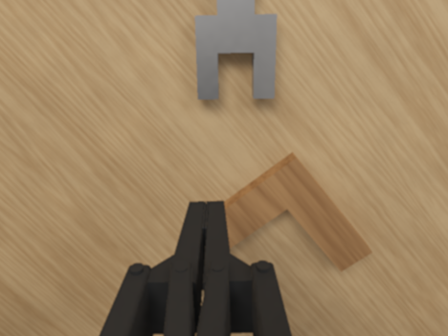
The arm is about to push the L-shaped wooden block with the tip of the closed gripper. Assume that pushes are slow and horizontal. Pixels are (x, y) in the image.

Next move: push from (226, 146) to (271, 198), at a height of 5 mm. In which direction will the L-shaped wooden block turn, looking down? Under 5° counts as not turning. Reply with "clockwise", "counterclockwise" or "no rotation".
no rotation
